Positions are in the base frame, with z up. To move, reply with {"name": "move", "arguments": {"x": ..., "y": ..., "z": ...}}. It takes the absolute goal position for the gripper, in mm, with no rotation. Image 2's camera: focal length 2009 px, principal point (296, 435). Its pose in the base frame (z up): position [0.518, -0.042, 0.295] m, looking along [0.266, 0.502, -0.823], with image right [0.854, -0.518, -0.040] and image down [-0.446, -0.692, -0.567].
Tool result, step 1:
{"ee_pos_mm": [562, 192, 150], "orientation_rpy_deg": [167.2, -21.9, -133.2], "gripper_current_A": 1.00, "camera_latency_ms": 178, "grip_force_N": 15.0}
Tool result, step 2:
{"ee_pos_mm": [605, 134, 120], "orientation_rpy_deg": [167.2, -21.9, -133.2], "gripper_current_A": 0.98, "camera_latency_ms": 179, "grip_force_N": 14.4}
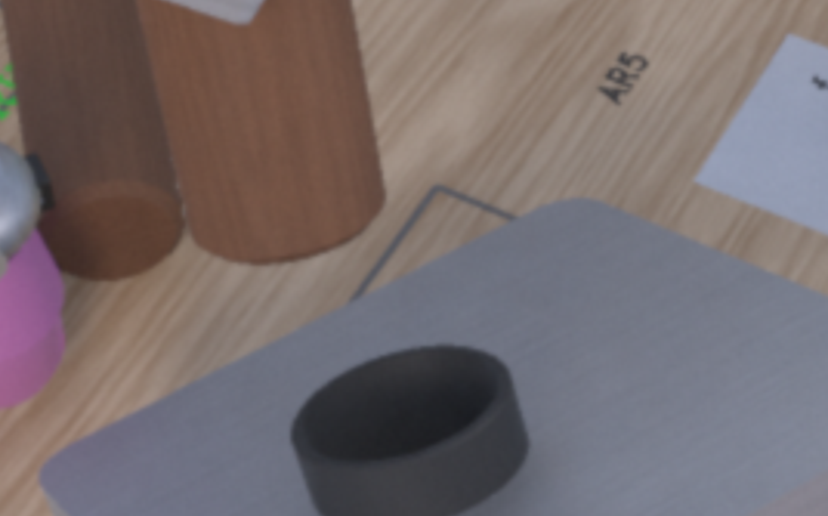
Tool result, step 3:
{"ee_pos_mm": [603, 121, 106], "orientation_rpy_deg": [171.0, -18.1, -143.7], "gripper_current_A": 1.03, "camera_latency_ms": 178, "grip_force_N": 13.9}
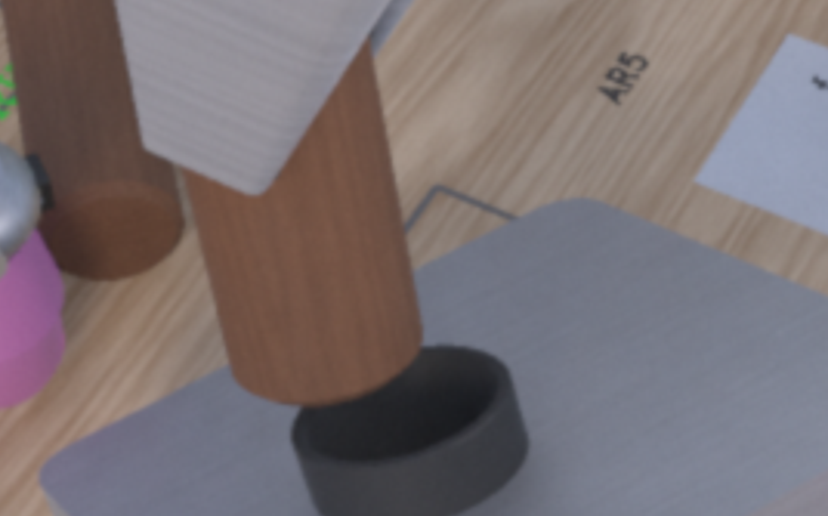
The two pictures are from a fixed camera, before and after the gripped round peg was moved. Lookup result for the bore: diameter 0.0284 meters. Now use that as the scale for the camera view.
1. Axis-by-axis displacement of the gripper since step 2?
[-2, -13, -14]

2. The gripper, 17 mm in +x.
{"name": "move", "arguments": {"x": 620, "y": 121, "z": 106}}
